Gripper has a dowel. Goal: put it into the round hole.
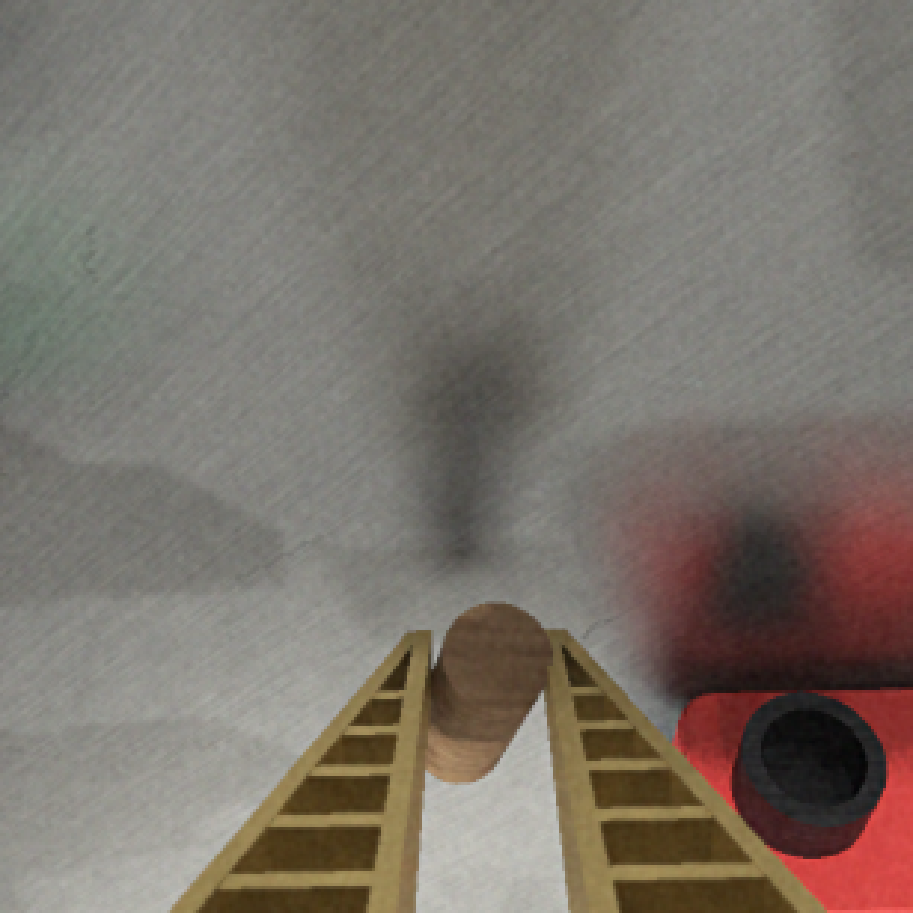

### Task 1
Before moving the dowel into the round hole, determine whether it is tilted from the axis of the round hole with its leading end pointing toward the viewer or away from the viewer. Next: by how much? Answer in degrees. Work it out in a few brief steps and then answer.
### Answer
If it were straight, the dowel would be seen about 28° from end-on
It's seen about 16° from end-on
Its back end leans 28 - 16 = 12° toward the viewer, so its leading end points away from the viewer
Final answer: away, 12 degrees
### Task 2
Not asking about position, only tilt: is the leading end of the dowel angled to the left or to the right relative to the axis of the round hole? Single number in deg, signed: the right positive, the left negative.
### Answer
-10
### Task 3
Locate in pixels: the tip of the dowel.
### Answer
(458, 736)
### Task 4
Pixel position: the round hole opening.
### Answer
(814, 756)
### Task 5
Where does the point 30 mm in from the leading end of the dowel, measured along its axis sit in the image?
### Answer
(491, 669)
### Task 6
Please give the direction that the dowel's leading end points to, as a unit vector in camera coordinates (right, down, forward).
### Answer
[-0.14, 0.50, 0.86]
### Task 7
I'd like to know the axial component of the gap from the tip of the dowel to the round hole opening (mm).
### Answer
3.0 mm
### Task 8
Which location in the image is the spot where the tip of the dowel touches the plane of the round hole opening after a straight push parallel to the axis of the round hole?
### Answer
(458, 747)
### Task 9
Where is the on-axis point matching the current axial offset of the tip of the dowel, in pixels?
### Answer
(818, 746)
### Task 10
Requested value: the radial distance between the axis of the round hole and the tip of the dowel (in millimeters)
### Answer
47.7 mm
